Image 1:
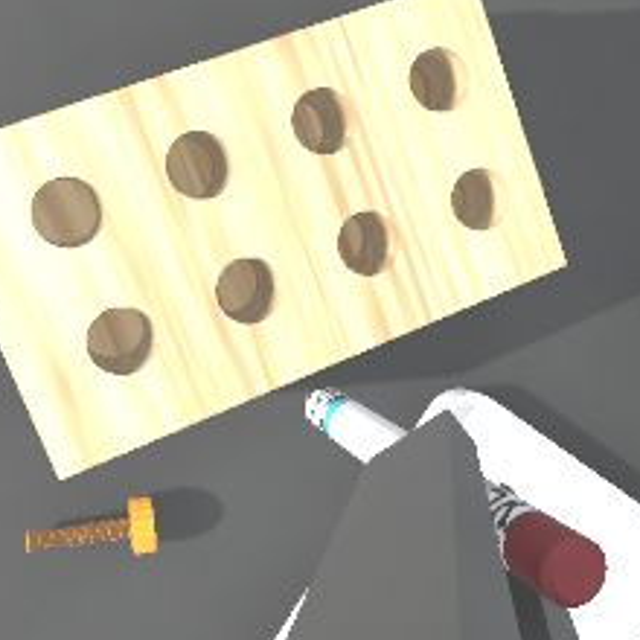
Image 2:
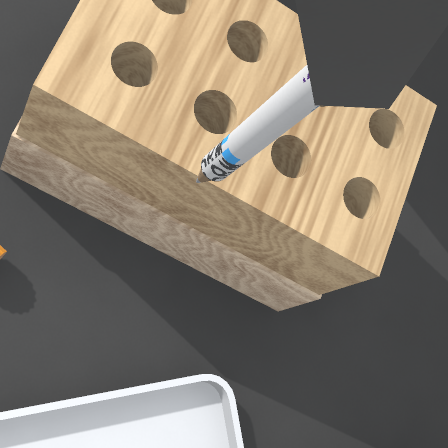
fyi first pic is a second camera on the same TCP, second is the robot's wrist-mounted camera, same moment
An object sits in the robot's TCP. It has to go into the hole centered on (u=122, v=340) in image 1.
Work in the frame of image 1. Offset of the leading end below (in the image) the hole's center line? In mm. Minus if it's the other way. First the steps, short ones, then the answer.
Leading end at (308, 396), hole at (122, 340)
Gap along the axis ≈ 4.0 mm
Pushed straight in, it lands at (304, 393)
Its miss has a component of 61.5 px down in the image
Scale that way ≈ 4.78 px/mm
Offset = 61.5 / 4.78 = 12.9 mm
So: +12.9
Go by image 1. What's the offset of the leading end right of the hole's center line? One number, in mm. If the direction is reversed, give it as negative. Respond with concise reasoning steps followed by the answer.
Leading end at (308, 396), hole at (122, 340)
Gap along the axis ≈ 4.0 mm
Pushed straight in, it lands at (304, 393)
Its miss has a component of 180.9 px right
Scale that way ≈ 4.88 px/mm
Offset = 180.9 / 4.88 = 37.1 mm
So: +37.1
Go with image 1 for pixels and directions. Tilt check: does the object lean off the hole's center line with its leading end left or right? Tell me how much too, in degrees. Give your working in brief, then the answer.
Leading end at (308, 396)
50 mm back along its center line: (376, 441)
If it were straight, that would be at (375, 441)
The difference has a component of 1.5 px right
At about 5.67 px/mm, that's 1.5 / 5.67 = 0.3 mm
Its rear end leans asin(0.3 / 50) = 0° that way
So: 0 deg
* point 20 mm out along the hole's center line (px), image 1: (130, 352)
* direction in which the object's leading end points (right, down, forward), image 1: [-0.36, -0.09, 0.93]
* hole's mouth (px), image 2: (134, 64)
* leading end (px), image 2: (197, 181)
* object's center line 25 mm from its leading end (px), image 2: (229, 154)
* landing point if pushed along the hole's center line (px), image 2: (192, 185)
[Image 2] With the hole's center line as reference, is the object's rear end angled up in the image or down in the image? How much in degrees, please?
0 deg
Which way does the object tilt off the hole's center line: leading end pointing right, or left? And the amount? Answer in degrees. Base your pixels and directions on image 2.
0 deg
